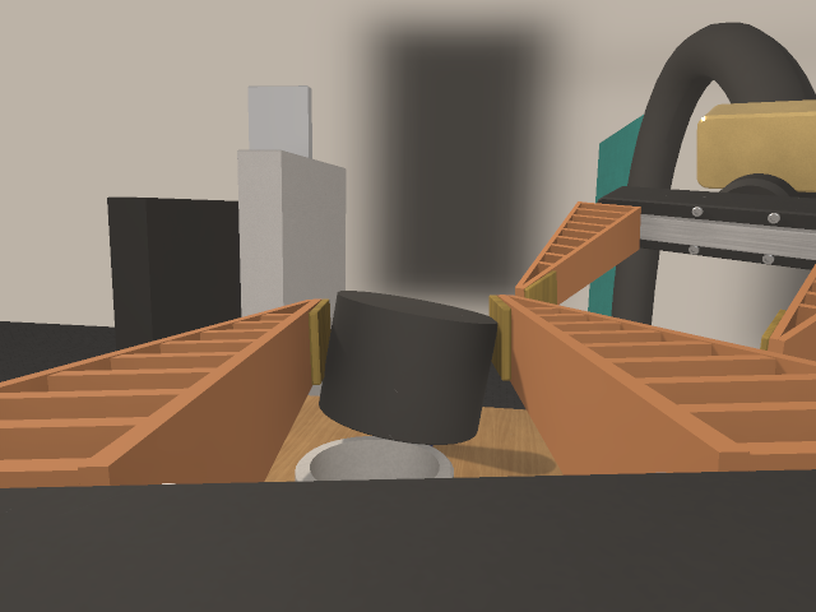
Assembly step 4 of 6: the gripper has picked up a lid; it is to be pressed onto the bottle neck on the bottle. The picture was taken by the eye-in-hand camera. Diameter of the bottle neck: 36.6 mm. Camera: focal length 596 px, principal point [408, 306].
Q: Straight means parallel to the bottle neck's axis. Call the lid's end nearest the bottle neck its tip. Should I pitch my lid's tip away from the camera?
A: Yes.
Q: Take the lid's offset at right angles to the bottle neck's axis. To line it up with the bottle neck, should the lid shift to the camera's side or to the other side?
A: the camera's side
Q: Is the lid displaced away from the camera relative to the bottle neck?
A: Yes
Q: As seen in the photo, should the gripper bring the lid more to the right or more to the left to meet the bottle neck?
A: It should bring it more to the left.
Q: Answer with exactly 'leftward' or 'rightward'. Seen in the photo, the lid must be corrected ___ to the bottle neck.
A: leftward
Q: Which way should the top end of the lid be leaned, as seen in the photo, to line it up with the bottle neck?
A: Left
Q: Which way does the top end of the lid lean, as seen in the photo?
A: Right
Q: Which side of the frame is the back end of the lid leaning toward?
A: Right
